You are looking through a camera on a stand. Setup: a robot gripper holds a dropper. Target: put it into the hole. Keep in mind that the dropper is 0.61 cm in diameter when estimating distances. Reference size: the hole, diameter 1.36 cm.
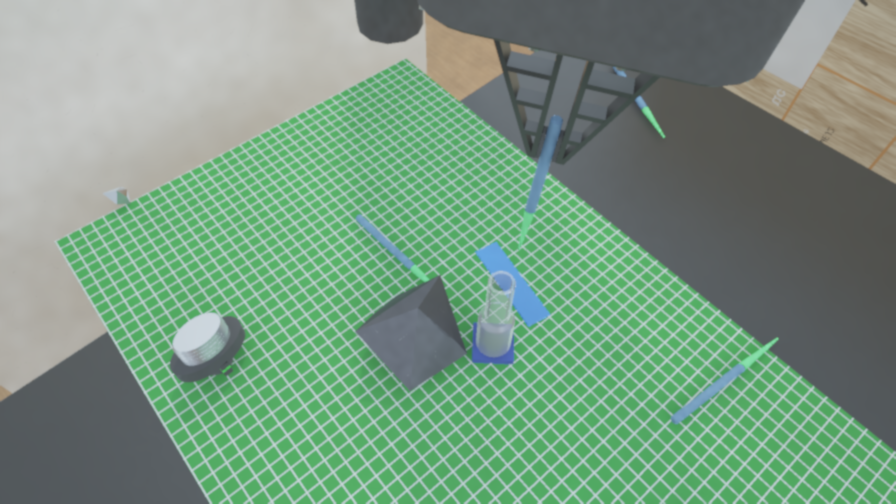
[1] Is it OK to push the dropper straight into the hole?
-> No. Swing the dropper's top 3.8° left, pivoting on its lower end. Shift the dropper 7 mm left and 16 mm closer to the camera. Then guide it straight in.
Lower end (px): (518, 249)
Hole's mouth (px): (501, 282)
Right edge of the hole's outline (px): (512, 284)
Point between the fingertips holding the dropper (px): (546, 156)
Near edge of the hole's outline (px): (500, 291)
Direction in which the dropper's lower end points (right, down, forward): [-0.07, 0.55, 0.83]
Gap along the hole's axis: 16 mm
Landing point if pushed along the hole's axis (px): (516, 263)
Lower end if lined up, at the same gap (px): (503, 268)
